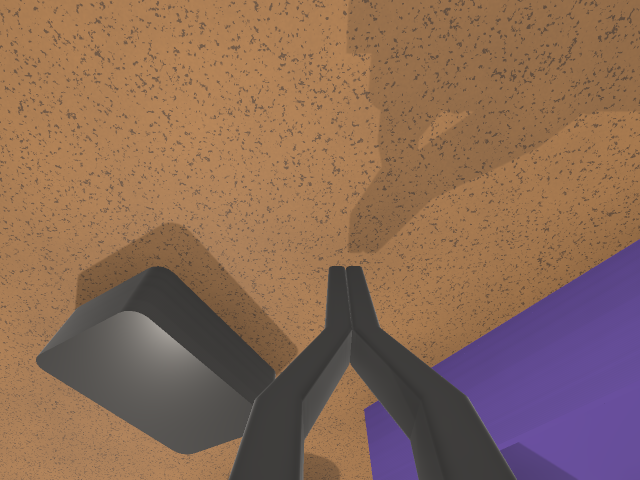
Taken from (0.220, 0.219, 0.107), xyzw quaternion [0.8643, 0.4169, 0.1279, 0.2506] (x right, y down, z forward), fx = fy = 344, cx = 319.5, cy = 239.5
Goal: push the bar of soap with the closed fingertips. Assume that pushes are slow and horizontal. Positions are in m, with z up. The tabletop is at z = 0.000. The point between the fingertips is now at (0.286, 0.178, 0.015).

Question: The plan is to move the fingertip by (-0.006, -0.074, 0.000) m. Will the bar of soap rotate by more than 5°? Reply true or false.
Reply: false
